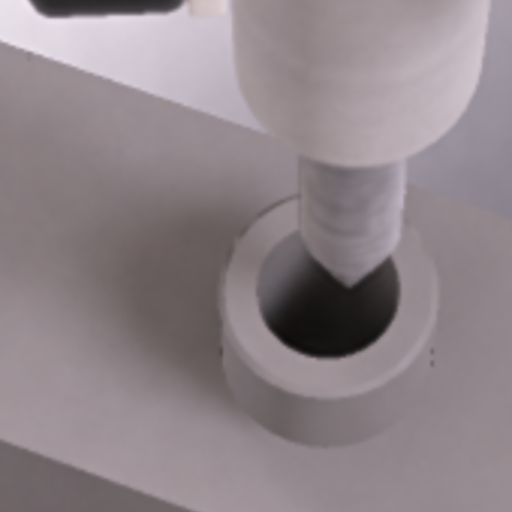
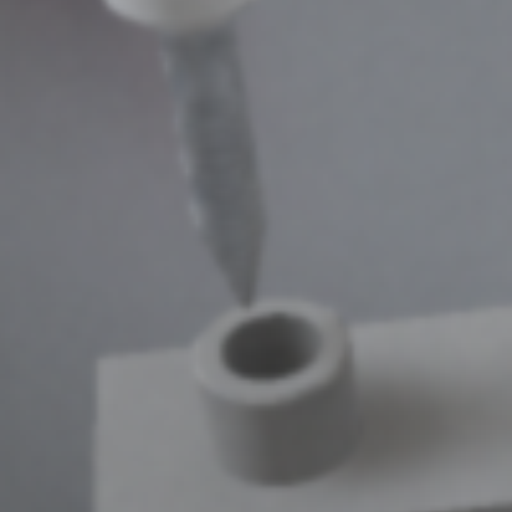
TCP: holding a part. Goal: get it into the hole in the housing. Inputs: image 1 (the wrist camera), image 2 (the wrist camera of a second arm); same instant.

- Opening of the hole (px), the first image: [328, 290]
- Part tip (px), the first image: [348, 279]
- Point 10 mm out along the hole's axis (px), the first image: [329, 224]
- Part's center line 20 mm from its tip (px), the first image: [354, 134]
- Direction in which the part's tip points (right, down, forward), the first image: [0.06, 0.23, 0.97]
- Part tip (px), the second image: [247, 307]
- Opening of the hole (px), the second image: [271, 346]
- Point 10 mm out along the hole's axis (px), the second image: [254, 247]
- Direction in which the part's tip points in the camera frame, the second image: [0.10, 0.73, 0.68]
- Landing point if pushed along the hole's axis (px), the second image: [254, 345]
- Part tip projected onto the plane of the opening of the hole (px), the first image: [347, 304]
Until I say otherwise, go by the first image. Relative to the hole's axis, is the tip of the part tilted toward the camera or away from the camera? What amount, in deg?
0°
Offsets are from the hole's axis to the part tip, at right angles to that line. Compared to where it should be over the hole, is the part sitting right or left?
right
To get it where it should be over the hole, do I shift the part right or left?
left
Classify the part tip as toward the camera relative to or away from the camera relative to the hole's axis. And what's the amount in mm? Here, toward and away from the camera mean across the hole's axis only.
0.8 mm toward
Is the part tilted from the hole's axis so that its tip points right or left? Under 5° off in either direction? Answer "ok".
ok
